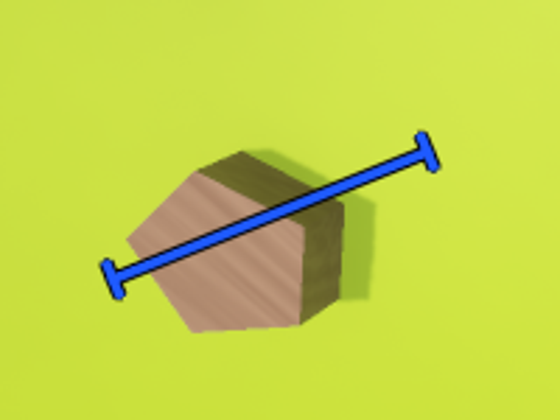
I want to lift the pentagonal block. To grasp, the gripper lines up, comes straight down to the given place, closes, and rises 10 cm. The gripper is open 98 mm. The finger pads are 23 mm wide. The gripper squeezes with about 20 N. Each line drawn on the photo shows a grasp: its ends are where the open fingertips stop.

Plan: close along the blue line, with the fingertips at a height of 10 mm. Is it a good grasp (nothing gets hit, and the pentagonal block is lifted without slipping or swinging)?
Yes
